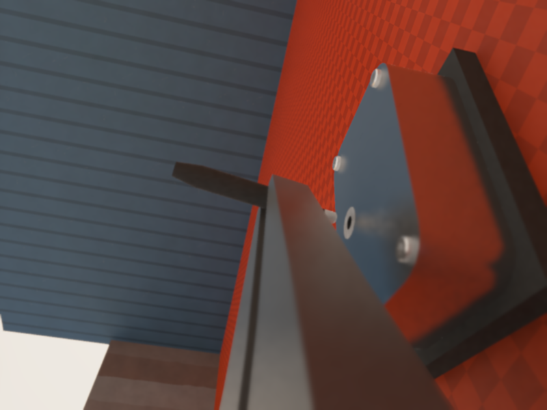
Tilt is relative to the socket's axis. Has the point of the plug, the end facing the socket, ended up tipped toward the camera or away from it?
Away from it
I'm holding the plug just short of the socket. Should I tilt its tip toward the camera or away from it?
Toward the camera.
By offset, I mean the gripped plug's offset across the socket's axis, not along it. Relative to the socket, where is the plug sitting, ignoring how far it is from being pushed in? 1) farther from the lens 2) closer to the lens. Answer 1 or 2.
1
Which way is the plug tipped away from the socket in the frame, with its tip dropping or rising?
dropping
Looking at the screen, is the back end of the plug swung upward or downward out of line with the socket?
upward
